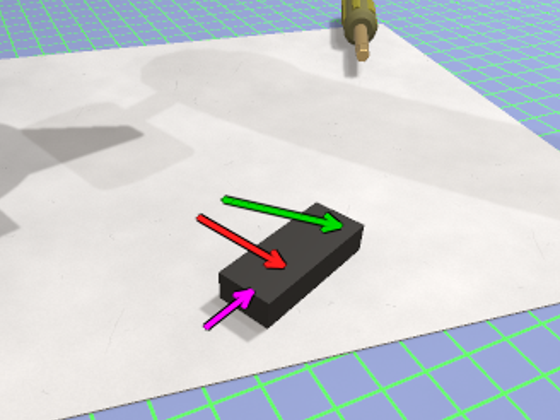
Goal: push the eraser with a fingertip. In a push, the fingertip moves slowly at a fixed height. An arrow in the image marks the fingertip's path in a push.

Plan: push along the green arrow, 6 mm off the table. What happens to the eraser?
It slides, and turns clockwise by about 25° (seen from above).

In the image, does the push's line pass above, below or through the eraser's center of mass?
Above it

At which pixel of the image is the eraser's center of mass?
(294, 260)

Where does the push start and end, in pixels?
From (224, 199) to (338, 225)
